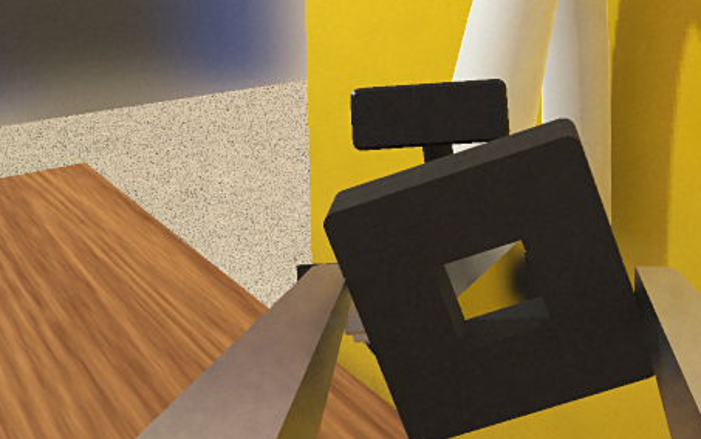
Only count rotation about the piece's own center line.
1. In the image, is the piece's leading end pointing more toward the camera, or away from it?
Away
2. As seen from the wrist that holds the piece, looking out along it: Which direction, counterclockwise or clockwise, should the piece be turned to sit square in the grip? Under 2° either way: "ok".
Clockwise
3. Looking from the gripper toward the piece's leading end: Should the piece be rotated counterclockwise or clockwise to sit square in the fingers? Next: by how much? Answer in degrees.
19° clockwise
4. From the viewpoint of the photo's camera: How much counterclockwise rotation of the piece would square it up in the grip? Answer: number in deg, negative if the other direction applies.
-19
